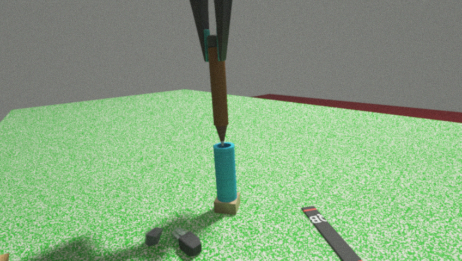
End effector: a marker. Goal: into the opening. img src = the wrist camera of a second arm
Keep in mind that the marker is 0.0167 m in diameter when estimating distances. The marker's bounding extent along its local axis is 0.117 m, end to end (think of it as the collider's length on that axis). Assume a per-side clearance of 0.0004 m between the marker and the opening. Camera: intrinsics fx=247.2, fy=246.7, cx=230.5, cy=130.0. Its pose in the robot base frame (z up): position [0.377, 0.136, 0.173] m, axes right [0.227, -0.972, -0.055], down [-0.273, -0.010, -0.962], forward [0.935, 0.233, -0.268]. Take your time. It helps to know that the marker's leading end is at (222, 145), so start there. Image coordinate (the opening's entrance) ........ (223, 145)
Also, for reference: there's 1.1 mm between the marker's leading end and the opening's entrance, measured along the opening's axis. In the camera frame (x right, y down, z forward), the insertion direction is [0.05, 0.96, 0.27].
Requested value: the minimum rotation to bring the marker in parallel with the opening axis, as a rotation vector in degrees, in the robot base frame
[0, 0, 0]
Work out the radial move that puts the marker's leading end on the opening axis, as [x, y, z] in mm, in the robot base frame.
[4.7, 0.0, 0.0]
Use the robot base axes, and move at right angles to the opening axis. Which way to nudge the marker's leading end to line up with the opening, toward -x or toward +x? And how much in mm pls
Hard to tell from this view: probably between 2 mm -x and 10 mm +x. A closer look or another angle would help.
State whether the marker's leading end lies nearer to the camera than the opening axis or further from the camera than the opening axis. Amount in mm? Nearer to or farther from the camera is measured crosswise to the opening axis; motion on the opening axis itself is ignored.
Unclear from this view: somewhere between 14 mm nearer and 1 mm further. A closer look or another angle would help.
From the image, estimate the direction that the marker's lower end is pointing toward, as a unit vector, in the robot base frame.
[0.00, 0.00, -1.00]
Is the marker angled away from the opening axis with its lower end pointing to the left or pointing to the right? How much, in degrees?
0°
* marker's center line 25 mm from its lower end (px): (221, 124)
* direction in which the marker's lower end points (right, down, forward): [0.05, 0.96, 0.27]
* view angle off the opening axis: 71°
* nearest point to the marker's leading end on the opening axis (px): (223, 144)
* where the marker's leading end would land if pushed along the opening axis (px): (222, 146)
